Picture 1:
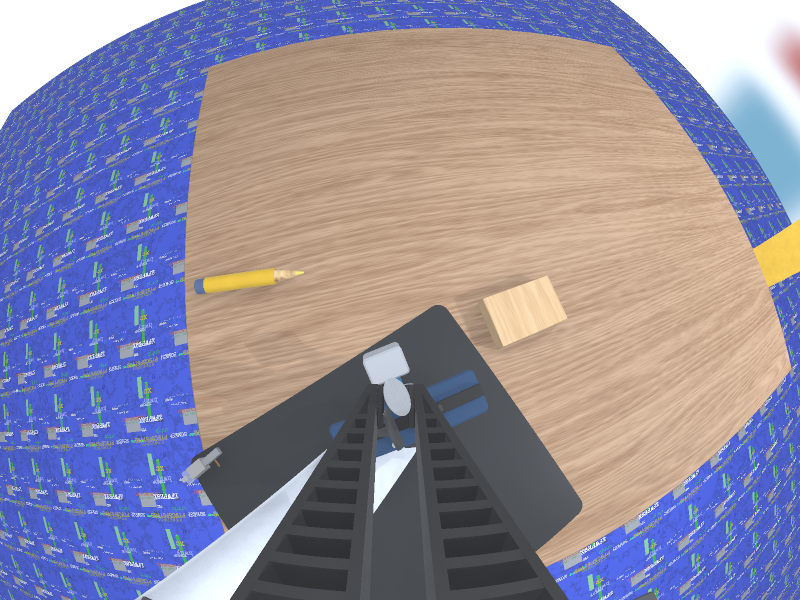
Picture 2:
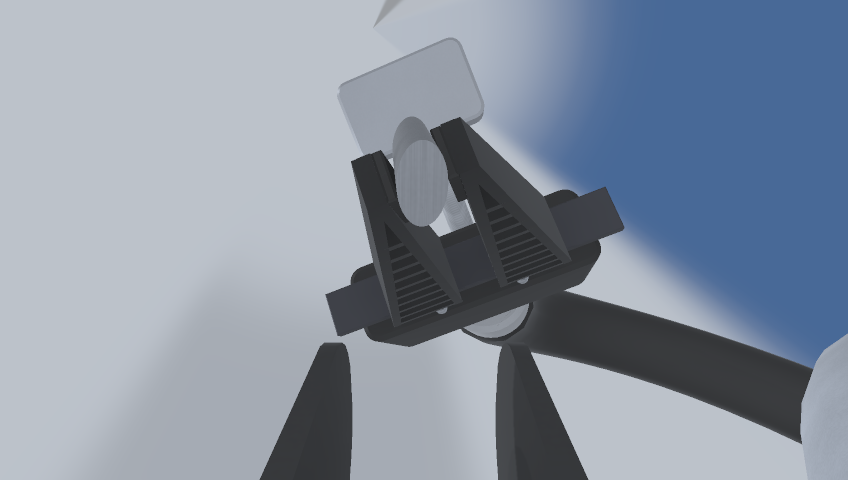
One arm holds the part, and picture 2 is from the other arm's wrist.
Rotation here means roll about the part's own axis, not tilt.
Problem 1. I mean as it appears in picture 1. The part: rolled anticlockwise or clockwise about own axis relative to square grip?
Anticlockwise

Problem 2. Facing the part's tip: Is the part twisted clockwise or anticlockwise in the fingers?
Clockwise

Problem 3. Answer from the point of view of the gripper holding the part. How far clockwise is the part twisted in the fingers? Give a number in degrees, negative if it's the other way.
-22.4
